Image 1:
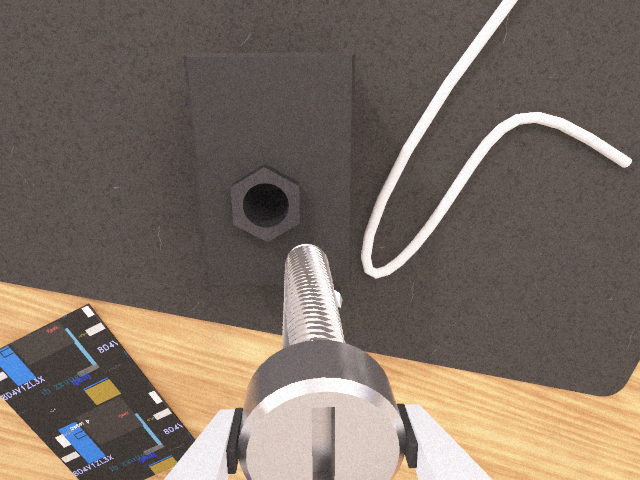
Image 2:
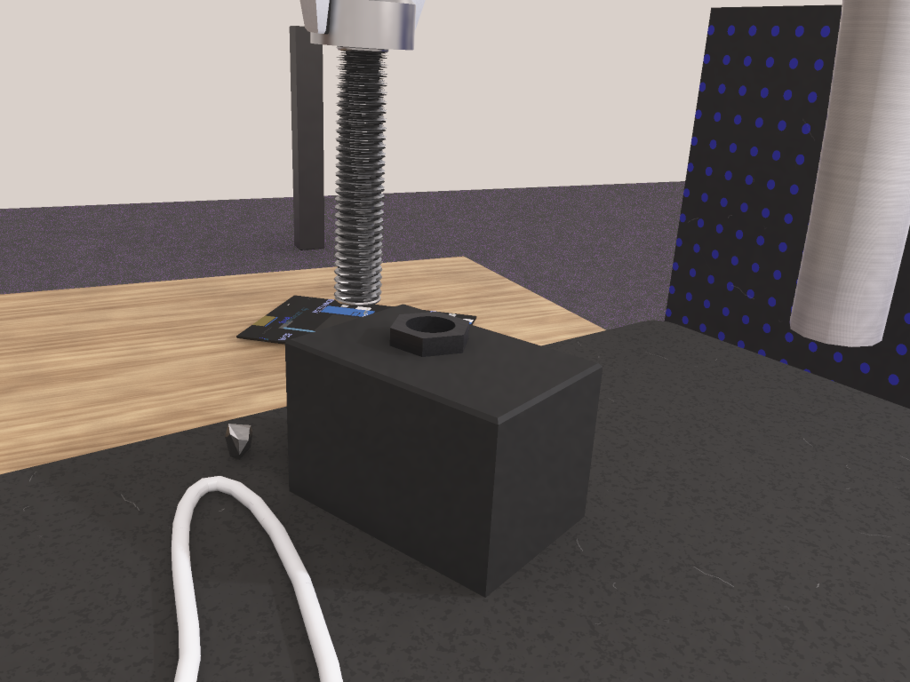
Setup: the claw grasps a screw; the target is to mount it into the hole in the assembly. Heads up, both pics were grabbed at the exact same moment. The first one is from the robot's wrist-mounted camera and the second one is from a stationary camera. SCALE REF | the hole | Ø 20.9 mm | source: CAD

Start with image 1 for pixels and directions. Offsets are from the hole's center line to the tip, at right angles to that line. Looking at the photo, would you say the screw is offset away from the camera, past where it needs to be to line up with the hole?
Yes

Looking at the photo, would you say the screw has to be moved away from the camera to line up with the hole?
No

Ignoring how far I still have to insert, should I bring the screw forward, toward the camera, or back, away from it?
I should bring it forward.

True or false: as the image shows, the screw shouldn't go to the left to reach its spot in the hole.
False

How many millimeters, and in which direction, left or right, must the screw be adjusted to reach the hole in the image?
19 mm, left
